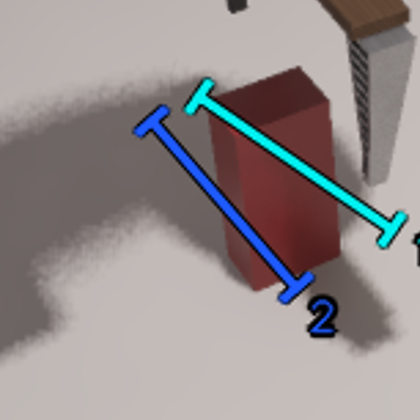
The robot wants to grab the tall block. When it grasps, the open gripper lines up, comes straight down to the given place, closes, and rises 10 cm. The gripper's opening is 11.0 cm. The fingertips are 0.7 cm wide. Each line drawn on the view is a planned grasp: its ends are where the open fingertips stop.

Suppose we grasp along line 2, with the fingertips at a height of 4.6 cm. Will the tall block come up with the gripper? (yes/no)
no
